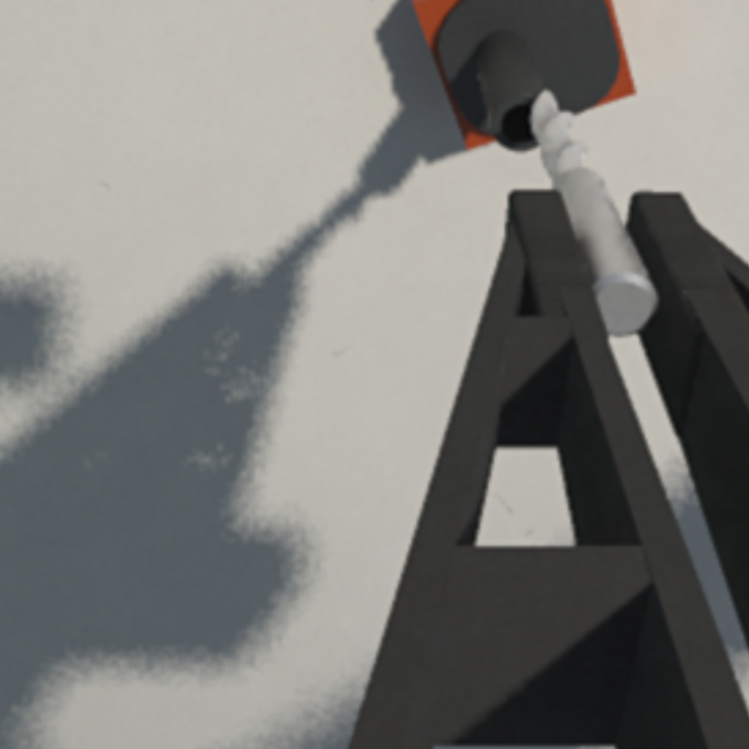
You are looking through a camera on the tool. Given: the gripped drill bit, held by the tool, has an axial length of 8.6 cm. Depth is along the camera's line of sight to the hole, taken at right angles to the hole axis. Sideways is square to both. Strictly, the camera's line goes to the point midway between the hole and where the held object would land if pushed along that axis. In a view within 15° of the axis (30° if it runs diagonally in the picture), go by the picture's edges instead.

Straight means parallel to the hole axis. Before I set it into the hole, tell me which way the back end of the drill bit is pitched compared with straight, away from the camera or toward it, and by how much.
Toward the camera by 10°

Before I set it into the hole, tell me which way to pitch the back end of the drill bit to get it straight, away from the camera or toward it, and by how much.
Away from the camera by 10°

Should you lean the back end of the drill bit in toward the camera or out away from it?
away

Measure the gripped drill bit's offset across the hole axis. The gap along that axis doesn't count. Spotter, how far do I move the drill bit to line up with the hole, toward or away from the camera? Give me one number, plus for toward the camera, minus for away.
-2.1 mm

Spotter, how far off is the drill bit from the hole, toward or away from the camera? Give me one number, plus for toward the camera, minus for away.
+2.1 mm

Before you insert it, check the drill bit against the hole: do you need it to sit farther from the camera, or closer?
Farther

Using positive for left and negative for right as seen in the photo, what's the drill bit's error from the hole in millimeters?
-5.3 mm

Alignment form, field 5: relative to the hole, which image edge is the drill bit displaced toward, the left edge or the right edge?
Right edge
